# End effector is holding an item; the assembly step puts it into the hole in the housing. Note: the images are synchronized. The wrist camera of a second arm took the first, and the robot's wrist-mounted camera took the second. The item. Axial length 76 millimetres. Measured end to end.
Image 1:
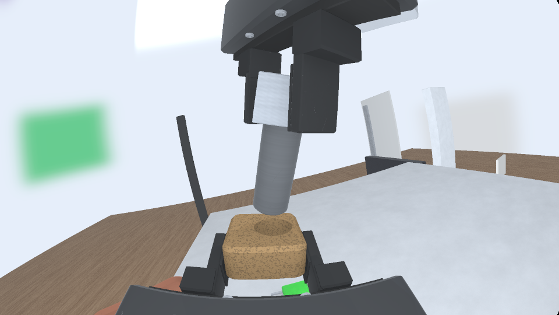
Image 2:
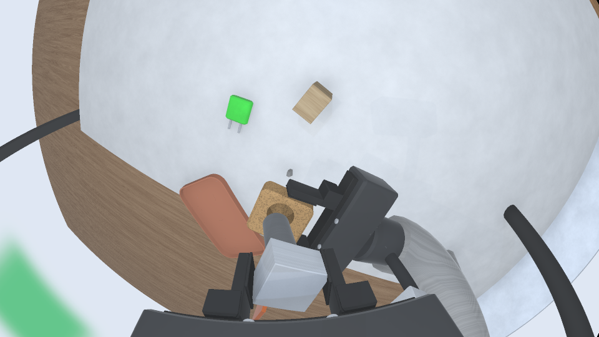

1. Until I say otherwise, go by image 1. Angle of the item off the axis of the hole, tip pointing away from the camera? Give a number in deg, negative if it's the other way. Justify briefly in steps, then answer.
If it were straight, the item would be seen about 69° from end-on
It's seen about 59° from end-on
Its tail end leans 69 - 59 = 10° nearer to the camera, so its tip points further from the camera
Final answer: 10
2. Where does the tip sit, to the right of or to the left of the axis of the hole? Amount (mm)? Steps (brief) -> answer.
Tip at (270,207), hole at (273,226)
Gap along the axis ≈ 12.7 mm
Pushed straight in, it lands at (270,225)
Its miss has a component of 2.6 px to the left
Scale that way ≈ 1.57 px/mm
Offset = 2.6 / 1.57 = 1.7 mm
Final answer: left, 1.7 mm
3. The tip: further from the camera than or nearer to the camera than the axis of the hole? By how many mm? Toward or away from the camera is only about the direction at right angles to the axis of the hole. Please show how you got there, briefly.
Image 1: tip at (270,207), hole at (273,226)
Image 2: tip at (275,223), hole at (280,215)
Let g be the gap along the axis, d the offset away from image 1's camera, and s the offset to the right in image 1
s ≈ -1.7 mm
In image 1 it looks 12.2 mm out along the axis: 0.89 g + 0.45 d = 12.2
In image 2 it looks -2.3 mm across the axis (right is positive): -0.96 d + 0.27 s = -2.3
Solving: g = 12.7 mm, d = 1.9 mm
Final answer: further, 1.9 mm
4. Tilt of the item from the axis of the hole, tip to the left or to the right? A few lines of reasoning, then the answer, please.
Tip at (270,207)
50 mm back along its center line: (282,126)
If it were straight, that would be at (268,124)
The difference has a component of 13.7 px to the right
At about 1.78 px/mm, that's 13.7 / 1.78 = 7.7 mm
Its tail end leans asin(7.7 / 50) = 9° that way, so its tip points to the left
Final answer: left
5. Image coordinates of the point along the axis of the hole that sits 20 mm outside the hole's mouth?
(272,196)
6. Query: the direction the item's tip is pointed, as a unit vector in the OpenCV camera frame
[-0.14, 0.94, 0.30]
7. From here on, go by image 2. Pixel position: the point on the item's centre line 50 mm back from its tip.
(284,262)
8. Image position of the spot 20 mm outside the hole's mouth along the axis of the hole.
(277,228)
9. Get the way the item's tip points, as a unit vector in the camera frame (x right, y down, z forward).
[-0.18, -0.26, 0.95]
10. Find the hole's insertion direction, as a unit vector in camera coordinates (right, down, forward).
[0.06, -0.31, 0.95]
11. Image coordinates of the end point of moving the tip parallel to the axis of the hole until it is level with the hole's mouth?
(277,215)
